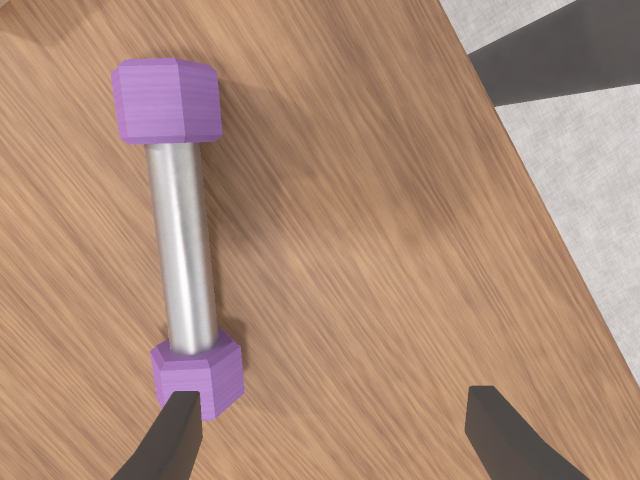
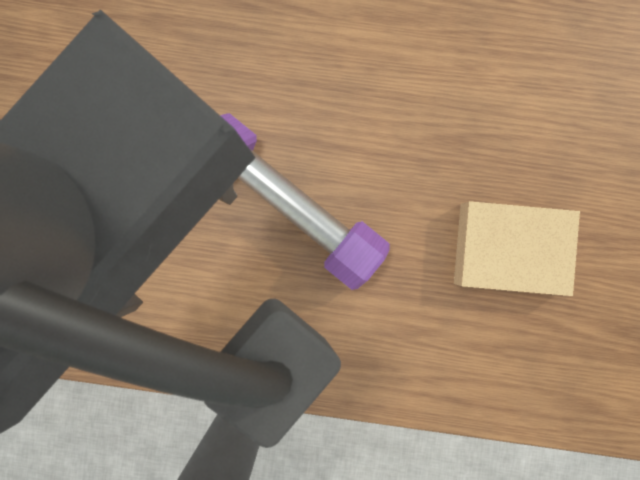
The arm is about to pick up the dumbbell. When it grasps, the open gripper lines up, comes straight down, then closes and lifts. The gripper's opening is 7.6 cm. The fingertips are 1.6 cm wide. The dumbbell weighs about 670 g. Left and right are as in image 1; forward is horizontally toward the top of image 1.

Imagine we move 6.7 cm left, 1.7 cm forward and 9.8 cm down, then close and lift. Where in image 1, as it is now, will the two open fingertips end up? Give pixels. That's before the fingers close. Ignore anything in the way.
(105, 260) and (261, 260)

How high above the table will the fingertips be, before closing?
1.6 cm

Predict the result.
It's held firmly, and lifts cleanly.

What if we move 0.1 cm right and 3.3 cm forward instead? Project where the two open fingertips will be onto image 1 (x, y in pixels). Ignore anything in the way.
(195, 305) and (479, 302)

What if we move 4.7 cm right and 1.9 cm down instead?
(358, 374) and (580, 370)

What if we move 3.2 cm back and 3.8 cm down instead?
(229, 424) and (423, 420)
